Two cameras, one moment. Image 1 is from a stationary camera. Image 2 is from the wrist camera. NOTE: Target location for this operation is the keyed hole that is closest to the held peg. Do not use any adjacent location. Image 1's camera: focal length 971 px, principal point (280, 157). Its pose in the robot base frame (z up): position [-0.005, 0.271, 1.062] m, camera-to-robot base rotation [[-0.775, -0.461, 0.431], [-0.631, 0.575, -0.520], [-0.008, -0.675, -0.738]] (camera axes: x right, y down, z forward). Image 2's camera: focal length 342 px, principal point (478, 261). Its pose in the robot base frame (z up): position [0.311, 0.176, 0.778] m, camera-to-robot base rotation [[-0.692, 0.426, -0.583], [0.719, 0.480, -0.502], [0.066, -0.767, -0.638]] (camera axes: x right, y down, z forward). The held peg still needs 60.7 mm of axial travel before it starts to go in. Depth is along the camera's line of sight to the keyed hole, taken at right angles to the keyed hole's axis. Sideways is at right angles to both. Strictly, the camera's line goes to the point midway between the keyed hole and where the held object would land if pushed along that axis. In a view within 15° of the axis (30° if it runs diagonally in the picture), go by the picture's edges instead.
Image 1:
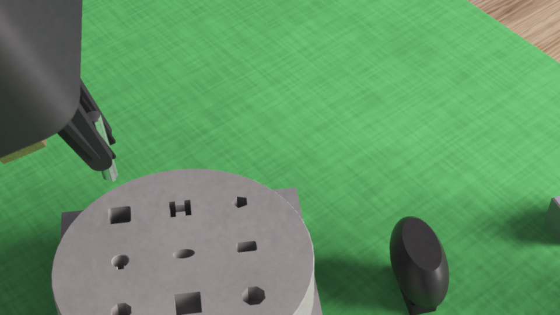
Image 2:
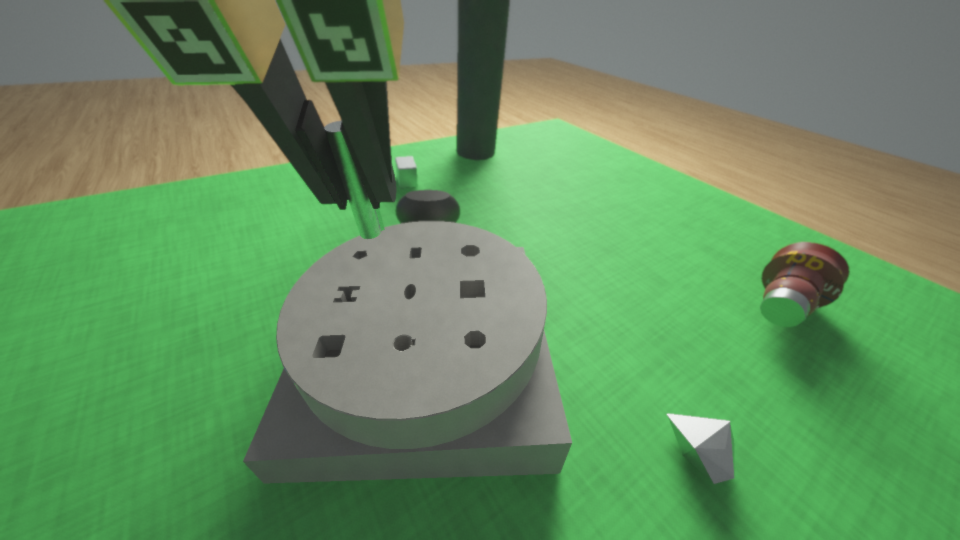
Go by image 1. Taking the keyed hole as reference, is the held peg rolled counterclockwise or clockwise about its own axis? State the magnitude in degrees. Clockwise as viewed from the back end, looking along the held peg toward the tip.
Counterclockwise, 24°
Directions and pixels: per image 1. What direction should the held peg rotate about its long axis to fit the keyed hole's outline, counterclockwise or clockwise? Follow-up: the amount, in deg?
Clockwise, 24°
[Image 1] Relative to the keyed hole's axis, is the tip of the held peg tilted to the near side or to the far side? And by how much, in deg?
Near side, 1°
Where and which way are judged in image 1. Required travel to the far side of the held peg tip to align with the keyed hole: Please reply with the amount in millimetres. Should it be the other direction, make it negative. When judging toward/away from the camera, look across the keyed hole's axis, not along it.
-2.4
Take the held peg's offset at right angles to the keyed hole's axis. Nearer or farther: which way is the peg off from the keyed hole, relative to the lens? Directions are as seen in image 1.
Farther
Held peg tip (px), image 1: (110, 175)
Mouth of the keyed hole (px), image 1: (120, 260)
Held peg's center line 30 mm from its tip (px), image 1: (96, 129)
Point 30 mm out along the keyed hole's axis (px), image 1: (112, 222)
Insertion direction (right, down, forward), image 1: [0.02, 0.73, 0.69]
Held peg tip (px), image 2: (370, 232)
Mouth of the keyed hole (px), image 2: (402, 342)
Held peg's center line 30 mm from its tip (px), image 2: (347, 154)
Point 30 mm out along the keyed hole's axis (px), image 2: (391, 297)
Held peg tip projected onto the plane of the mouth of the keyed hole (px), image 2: (397, 337)
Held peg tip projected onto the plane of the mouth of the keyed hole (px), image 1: (125, 256)
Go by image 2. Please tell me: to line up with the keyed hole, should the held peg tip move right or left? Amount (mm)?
Right, 1.8 mm
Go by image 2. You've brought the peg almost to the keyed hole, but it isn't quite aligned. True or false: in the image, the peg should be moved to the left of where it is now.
False
